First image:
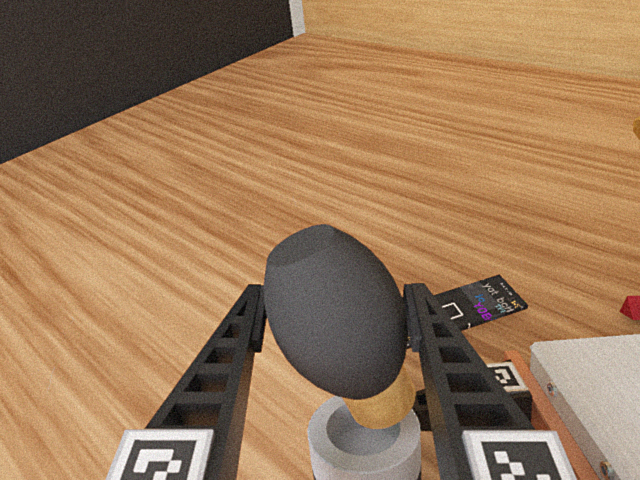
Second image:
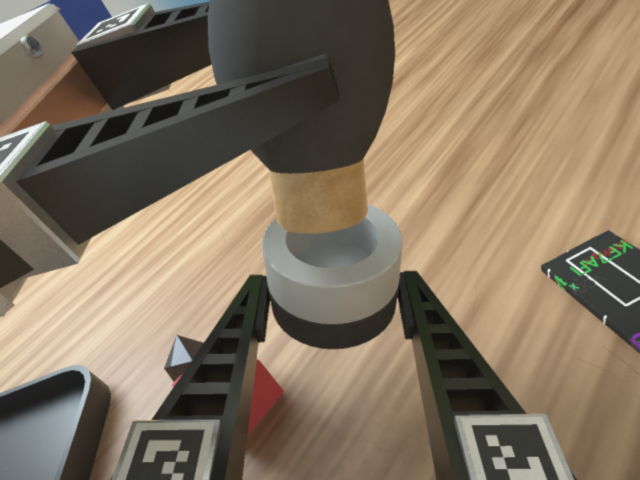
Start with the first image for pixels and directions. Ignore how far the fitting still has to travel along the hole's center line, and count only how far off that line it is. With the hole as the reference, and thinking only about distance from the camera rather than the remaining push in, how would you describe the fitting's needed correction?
Further from the camera
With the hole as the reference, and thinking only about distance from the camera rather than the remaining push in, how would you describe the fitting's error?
Closer to the camera than the target
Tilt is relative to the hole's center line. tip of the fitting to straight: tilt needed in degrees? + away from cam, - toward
-5.3°
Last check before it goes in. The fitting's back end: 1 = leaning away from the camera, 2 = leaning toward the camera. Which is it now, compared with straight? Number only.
2
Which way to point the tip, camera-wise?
Toward the camera.
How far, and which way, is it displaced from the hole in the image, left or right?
7.0 mm right
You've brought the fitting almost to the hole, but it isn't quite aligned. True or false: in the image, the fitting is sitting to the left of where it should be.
False
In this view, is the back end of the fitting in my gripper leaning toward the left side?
Yes
